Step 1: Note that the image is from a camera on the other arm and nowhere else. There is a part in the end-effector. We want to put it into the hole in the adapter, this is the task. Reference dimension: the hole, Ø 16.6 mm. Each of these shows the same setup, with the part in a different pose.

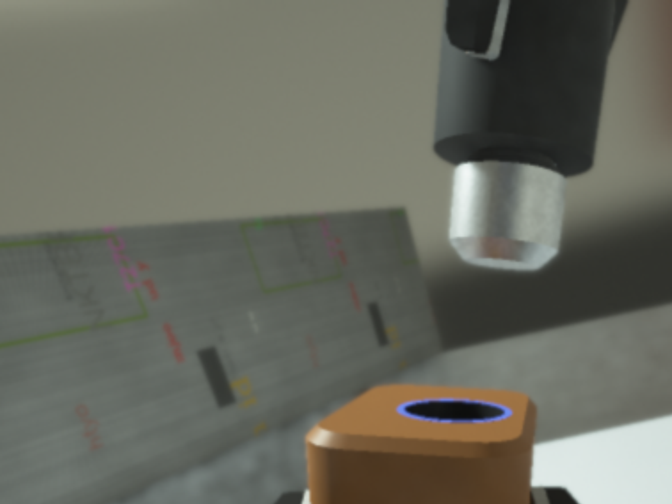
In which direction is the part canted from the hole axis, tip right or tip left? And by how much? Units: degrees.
4° left

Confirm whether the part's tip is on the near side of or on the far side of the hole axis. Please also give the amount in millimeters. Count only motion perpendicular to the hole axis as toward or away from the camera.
1.4 mm to the near side

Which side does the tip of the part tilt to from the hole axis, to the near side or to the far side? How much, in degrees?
5° to the near side

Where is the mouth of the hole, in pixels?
(454, 410)

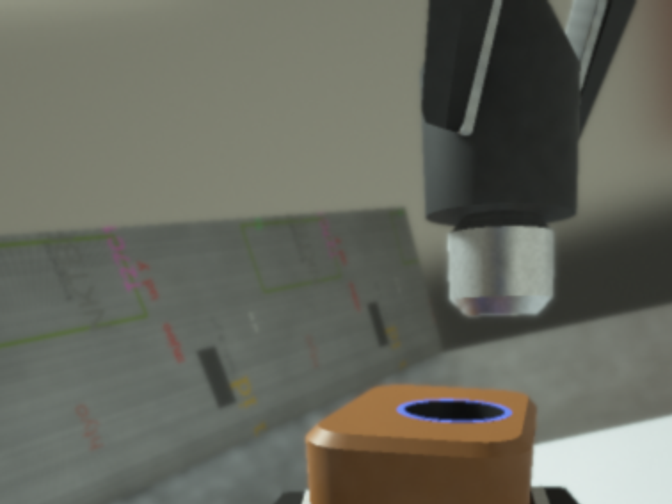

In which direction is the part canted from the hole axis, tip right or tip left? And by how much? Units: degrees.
3° right

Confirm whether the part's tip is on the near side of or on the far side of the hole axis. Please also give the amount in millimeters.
2.1 mm to the far side

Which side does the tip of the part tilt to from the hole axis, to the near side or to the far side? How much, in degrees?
4° to the near side

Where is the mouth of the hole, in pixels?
(454, 410)

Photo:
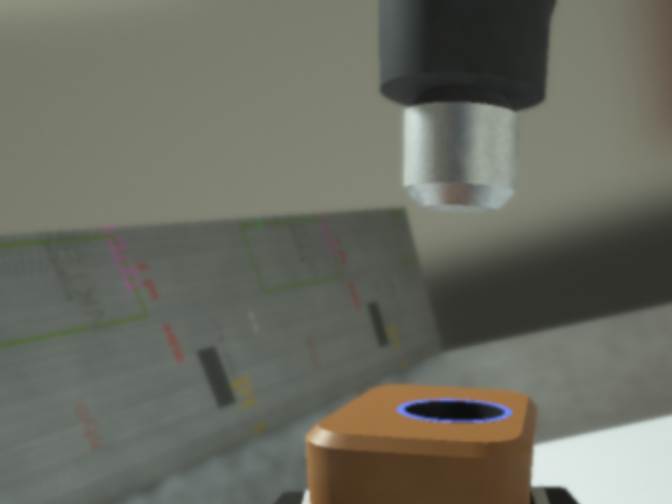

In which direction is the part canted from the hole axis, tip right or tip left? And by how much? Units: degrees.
0°

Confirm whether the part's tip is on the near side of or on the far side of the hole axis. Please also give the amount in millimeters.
0.0 mm

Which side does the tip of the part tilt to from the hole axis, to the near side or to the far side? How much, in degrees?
0°

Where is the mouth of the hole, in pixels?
(454, 410)

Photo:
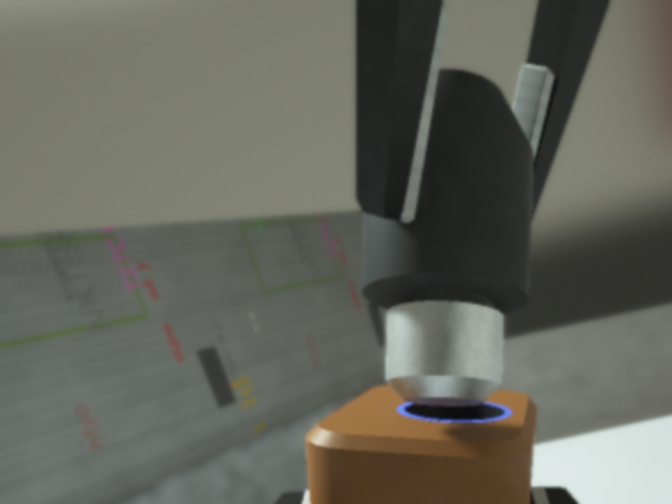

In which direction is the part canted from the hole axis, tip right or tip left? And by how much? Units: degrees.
0°

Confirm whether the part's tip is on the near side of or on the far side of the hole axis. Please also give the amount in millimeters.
14.7 mm to the near side

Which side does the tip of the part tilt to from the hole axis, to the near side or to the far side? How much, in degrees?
17° to the near side

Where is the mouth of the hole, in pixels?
(454, 410)

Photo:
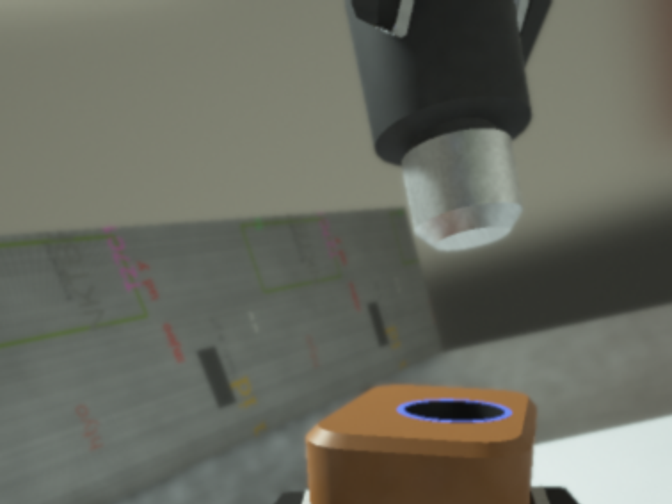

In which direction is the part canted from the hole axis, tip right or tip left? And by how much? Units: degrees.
13° right

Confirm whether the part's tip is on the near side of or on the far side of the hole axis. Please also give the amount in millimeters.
1.1 mm to the near side

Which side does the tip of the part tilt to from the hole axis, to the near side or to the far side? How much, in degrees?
10° to the near side

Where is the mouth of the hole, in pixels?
(454, 410)

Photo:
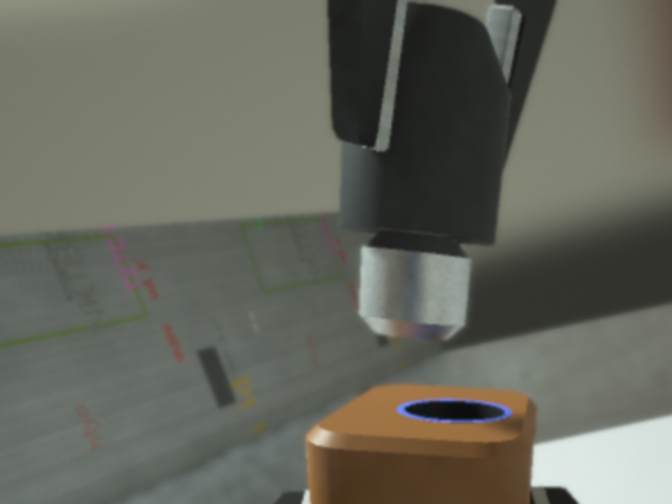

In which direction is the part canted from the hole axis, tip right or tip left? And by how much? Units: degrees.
4° left

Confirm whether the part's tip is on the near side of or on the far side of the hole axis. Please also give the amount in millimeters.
1.1 mm to the near side

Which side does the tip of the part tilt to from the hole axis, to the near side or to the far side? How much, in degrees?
1° to the near side

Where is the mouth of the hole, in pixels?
(454, 410)
